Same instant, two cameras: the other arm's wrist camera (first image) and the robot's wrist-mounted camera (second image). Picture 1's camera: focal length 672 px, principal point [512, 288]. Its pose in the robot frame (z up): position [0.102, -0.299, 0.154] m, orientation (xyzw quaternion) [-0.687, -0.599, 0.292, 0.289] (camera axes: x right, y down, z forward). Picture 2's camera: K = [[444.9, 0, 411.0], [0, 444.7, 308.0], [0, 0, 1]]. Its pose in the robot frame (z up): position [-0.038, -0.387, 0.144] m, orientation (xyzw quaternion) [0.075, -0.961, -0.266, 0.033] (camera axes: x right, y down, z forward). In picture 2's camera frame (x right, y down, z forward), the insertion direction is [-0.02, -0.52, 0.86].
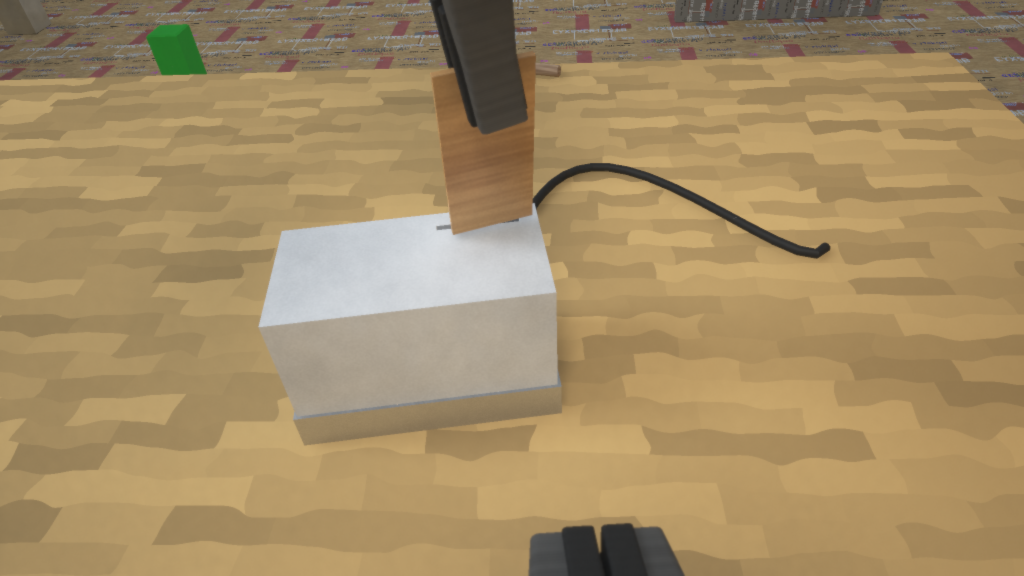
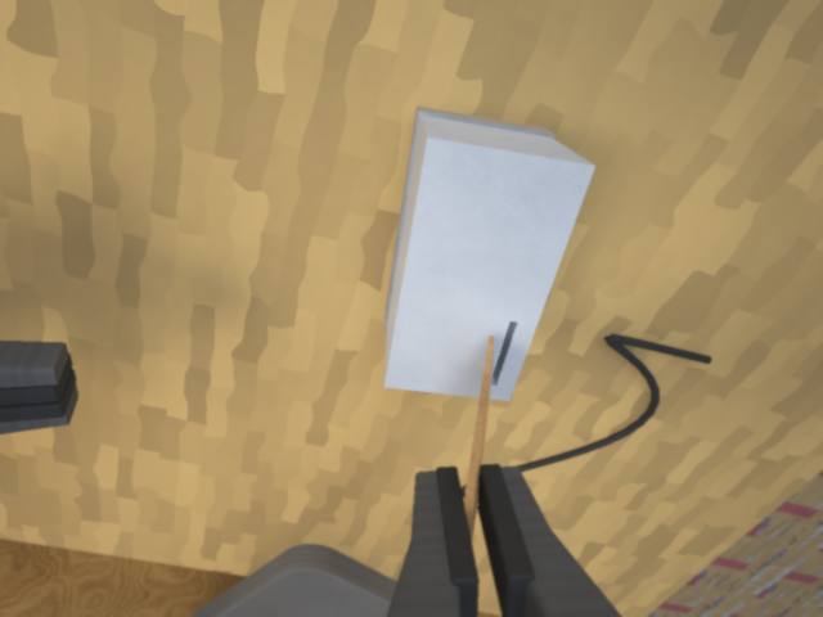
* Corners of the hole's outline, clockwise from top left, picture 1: [436, 225], [518, 216], [519, 220], [436, 229]
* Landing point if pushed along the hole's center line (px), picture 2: [488, 364]

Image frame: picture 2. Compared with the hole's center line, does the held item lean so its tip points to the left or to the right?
Right

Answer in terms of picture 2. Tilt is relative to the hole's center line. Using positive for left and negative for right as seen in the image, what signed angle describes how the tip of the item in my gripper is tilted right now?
-13°

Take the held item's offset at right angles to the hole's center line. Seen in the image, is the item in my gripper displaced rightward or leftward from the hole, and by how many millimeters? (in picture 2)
Leftward, 5.9 mm

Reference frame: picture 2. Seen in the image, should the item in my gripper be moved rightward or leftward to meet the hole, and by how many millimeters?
Rightward, 5.9 mm
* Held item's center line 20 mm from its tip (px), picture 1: [490, 182]

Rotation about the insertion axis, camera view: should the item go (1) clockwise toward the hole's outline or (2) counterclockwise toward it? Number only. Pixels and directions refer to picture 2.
1

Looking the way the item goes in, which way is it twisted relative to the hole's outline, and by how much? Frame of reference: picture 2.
Counterclockwise, 11°
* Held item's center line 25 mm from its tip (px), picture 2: [483, 415]
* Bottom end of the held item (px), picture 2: [489, 368]
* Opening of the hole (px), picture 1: [478, 223]
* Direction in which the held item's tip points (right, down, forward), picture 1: [0.01, 0.56, 0.83]

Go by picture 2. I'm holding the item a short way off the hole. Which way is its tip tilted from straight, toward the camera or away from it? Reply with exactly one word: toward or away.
away

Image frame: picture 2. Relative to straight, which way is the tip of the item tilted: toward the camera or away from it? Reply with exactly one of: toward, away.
away
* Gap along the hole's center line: 2.3 mm

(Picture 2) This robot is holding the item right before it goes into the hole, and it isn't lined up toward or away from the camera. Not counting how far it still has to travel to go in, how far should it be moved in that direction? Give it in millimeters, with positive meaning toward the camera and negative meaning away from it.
+2.2 mm
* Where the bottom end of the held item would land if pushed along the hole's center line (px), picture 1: [492, 228]
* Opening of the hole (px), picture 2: [502, 355]
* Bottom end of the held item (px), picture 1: [492, 223]
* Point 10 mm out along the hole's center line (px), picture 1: [475, 199]
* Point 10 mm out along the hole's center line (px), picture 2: [508, 373]

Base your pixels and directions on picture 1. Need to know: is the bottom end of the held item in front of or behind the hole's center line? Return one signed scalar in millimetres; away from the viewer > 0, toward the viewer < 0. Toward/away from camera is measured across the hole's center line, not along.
-4.1

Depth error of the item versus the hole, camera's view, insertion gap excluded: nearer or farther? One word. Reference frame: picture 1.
nearer
